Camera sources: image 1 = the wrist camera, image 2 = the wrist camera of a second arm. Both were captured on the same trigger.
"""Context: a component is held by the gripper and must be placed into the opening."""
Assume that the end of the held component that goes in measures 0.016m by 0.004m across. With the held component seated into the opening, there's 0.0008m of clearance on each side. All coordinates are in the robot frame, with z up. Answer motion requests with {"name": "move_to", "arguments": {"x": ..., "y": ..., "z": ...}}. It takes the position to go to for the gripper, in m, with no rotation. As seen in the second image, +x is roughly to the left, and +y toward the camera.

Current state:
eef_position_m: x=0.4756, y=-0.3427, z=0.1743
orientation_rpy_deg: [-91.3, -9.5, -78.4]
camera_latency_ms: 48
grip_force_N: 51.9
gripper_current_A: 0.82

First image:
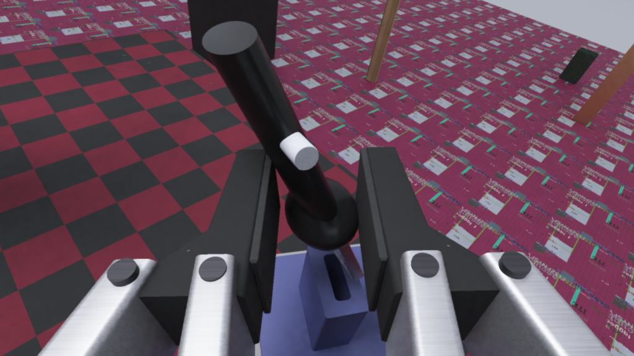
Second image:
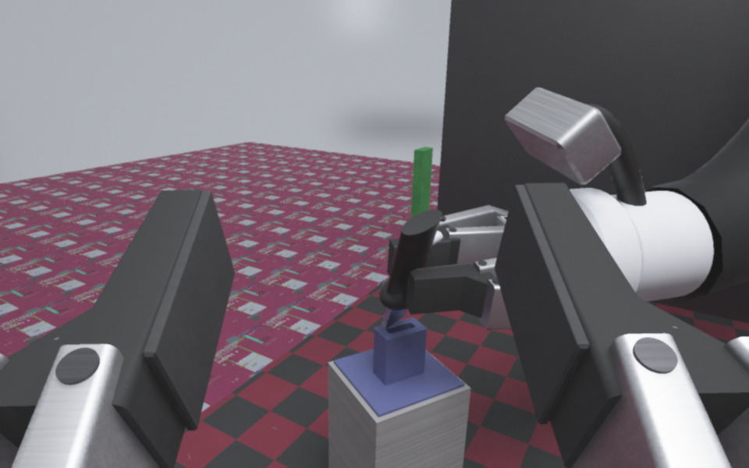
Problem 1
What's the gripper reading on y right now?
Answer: -0.3427
